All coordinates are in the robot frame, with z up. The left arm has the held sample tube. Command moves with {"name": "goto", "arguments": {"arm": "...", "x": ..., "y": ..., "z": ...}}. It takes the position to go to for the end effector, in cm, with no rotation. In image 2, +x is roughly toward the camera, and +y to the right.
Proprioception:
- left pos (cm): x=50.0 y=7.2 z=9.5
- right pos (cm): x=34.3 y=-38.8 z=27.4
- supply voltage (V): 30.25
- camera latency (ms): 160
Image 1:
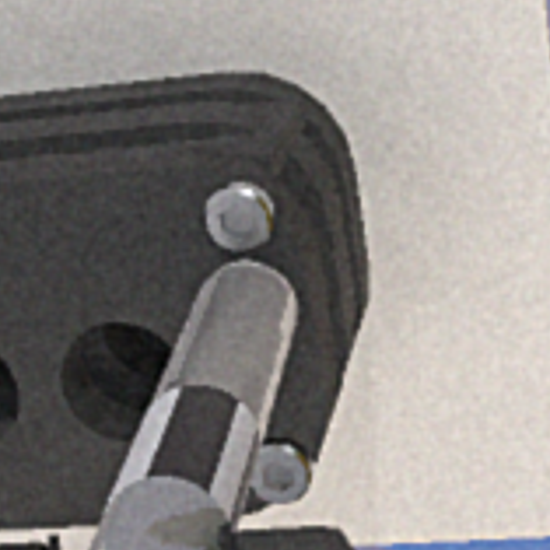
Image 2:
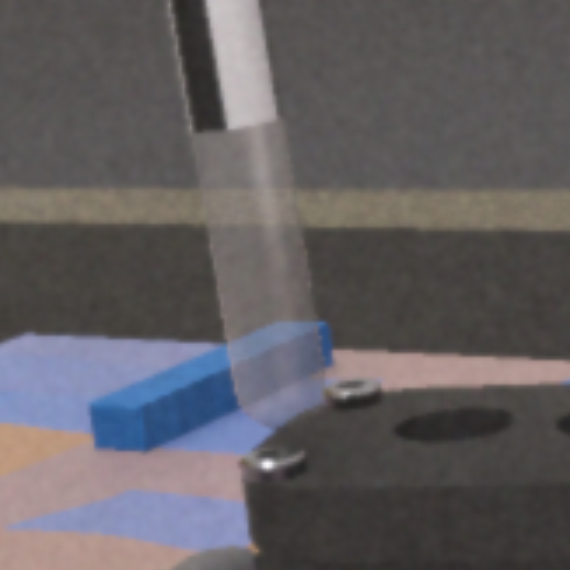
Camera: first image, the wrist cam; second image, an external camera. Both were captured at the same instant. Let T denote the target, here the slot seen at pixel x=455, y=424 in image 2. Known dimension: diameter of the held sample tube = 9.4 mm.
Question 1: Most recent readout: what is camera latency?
160 ms
